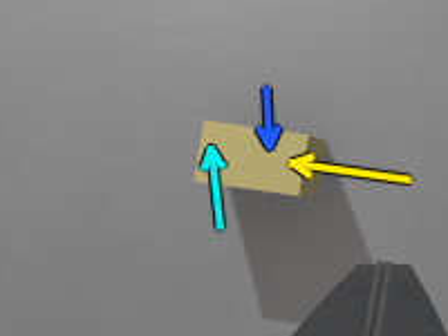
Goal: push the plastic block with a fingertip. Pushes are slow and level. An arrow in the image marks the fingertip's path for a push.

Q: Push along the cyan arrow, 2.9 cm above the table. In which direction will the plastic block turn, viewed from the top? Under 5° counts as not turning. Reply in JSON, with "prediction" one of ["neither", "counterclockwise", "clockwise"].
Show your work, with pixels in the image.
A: The push goes from [220, 227] to [211, 148].
In the image, it goes mostly up.
The center of mass is at [265, 159]. Projected to the push's height, it's at [260, 159].
The push's line passes left of the center of mass.
Pushing up, left of the center of mass, turns it clockwise.
Answer: {"prediction": "clockwise"}
